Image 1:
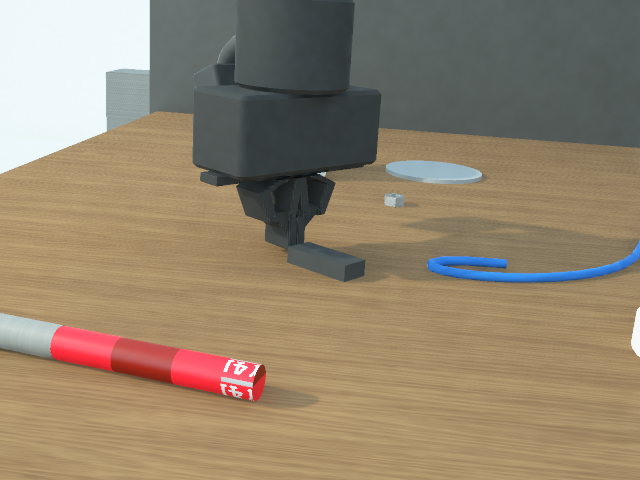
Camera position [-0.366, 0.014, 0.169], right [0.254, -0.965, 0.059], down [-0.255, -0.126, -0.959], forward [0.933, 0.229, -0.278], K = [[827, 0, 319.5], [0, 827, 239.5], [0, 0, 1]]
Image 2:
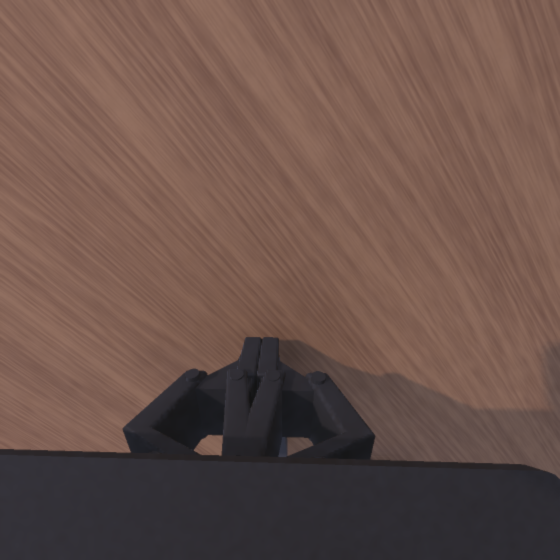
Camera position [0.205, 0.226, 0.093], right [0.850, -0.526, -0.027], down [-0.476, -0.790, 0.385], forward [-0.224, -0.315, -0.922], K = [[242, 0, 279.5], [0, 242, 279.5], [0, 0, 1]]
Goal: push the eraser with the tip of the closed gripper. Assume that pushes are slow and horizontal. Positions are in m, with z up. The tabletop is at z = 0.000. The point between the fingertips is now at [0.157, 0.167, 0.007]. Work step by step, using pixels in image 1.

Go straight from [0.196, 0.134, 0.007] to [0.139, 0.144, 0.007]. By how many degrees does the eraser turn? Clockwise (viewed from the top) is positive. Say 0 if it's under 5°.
Center of mass: [325, 261]
Path: [344, 235] to [309, 255]
Looking along the push, its line passes 0.012 m right of the center of mass.
Pushing on the right turns it counterclockwise.
Answer: -38
